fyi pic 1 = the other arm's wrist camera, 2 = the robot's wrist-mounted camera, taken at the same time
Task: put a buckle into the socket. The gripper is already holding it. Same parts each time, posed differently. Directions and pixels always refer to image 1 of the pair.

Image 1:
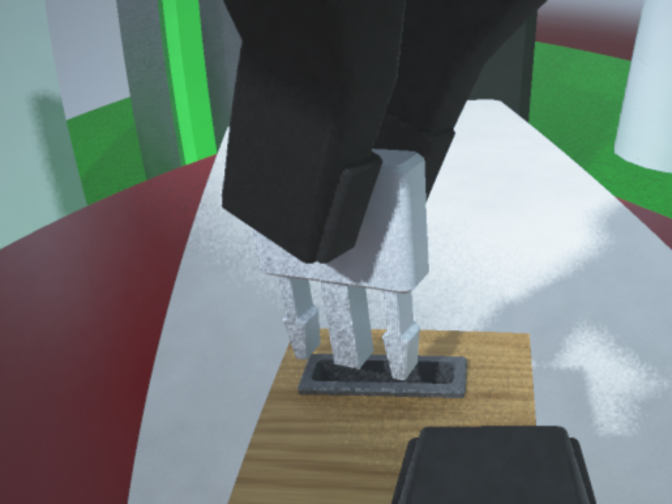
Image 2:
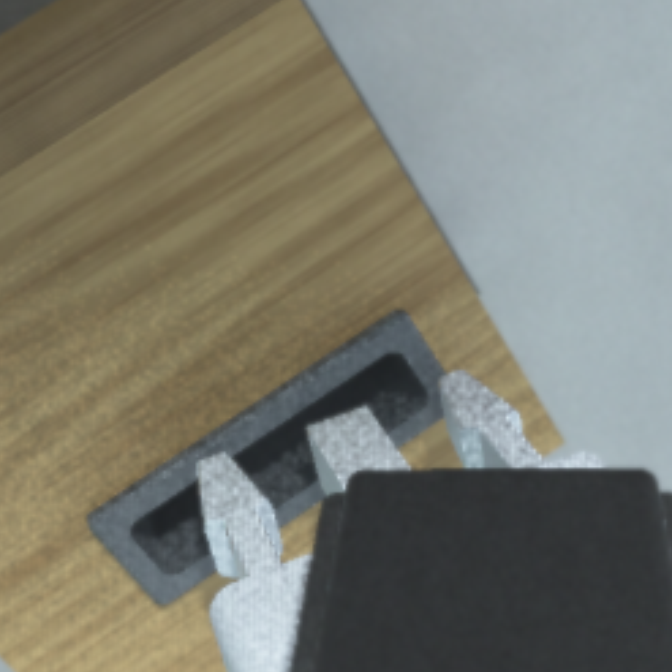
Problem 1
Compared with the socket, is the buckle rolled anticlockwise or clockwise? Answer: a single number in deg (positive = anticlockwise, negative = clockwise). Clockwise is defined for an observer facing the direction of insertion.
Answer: -19
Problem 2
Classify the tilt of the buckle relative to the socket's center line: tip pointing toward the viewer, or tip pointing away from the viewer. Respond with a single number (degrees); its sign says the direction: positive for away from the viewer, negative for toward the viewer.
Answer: -1
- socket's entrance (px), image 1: (382, 371)
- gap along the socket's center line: 3 mm

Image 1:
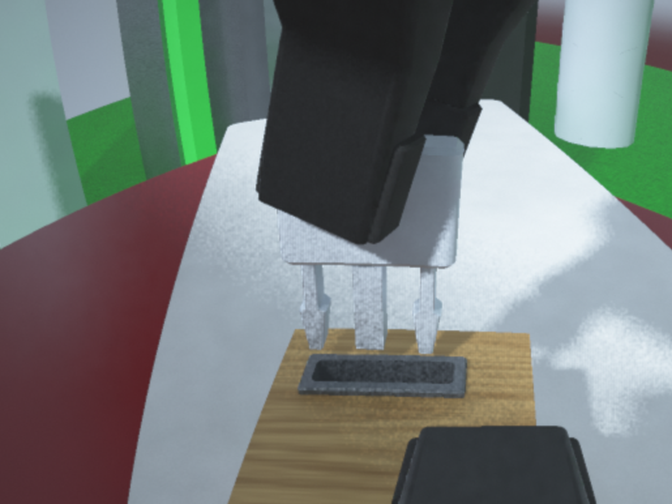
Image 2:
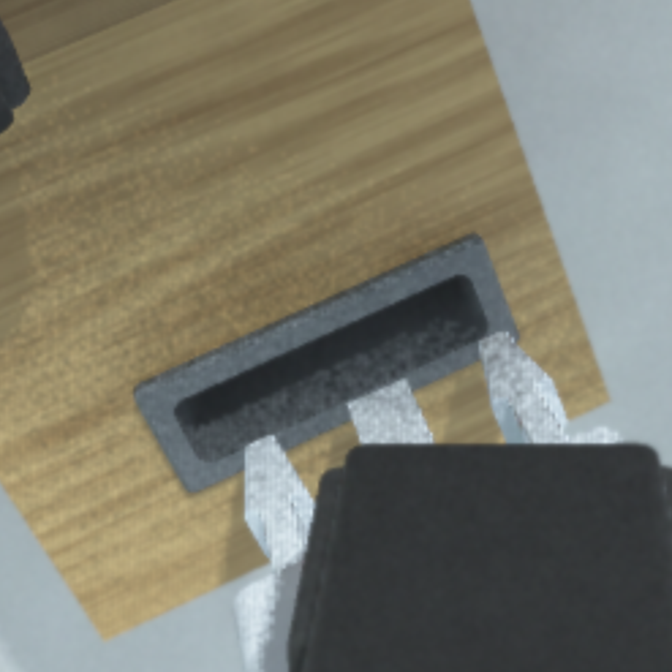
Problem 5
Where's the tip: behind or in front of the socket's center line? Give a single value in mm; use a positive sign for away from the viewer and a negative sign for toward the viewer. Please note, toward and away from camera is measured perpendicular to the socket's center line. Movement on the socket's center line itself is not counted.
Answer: 4
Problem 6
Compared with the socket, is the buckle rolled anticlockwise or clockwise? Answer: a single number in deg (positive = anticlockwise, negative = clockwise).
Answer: 1
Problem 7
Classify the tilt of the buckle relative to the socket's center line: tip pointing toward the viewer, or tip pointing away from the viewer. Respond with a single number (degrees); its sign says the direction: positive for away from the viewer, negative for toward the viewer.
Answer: -1
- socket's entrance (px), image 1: (382, 371)
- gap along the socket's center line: 4 mm

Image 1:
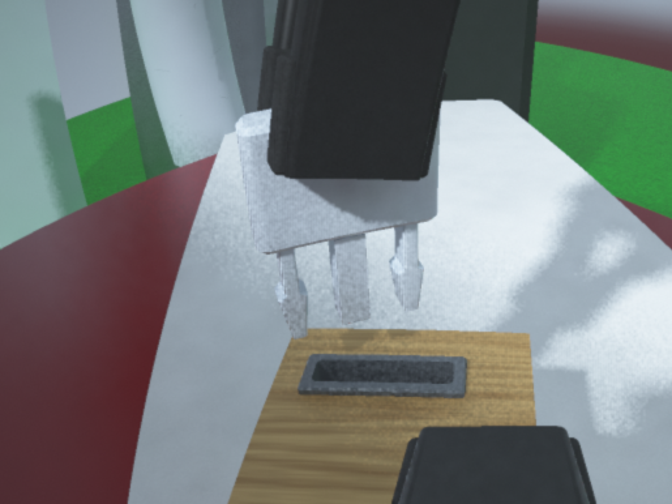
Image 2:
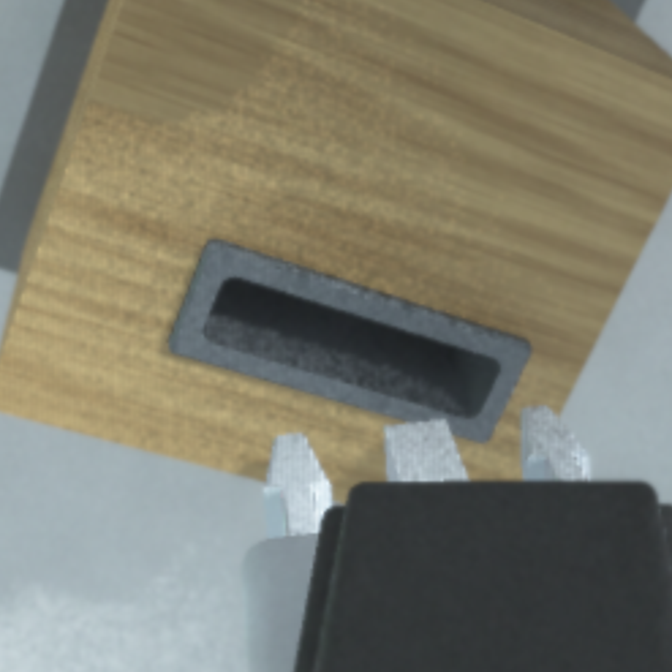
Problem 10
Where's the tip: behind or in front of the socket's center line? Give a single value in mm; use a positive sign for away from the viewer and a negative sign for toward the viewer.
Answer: 3
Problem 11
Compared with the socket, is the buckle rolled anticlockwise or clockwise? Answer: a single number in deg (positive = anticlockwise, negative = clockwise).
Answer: 25
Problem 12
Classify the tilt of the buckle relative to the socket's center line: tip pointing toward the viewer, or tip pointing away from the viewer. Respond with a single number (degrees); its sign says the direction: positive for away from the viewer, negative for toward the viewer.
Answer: 4
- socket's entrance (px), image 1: (382, 371)
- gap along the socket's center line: 11 mm

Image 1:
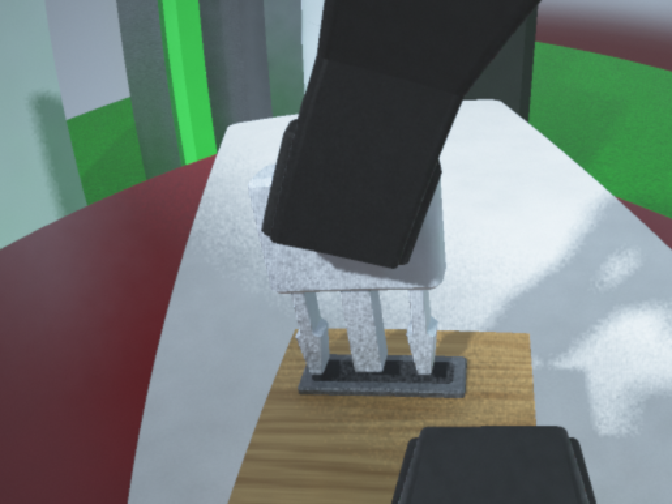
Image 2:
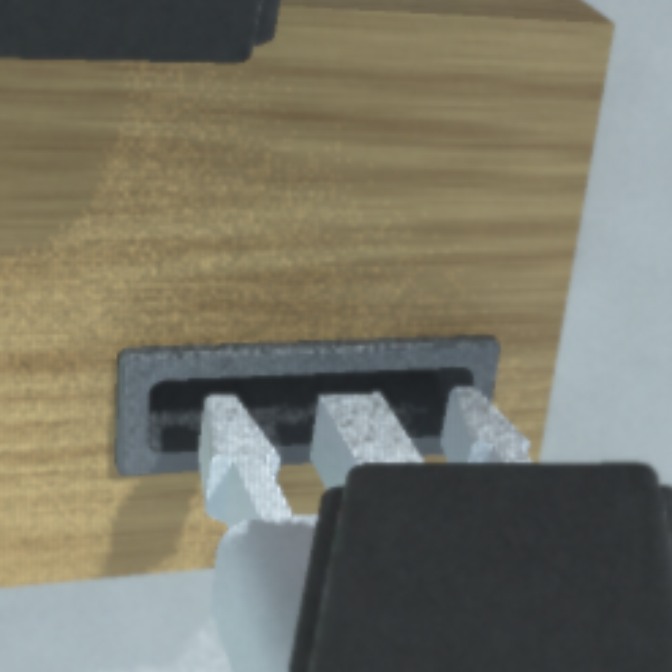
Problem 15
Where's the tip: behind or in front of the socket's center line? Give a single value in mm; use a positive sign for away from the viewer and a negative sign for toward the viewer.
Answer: 1
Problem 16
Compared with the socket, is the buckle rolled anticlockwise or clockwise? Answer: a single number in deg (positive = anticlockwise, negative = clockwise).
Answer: -3
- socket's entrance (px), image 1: (382, 371)
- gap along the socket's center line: 1 mm
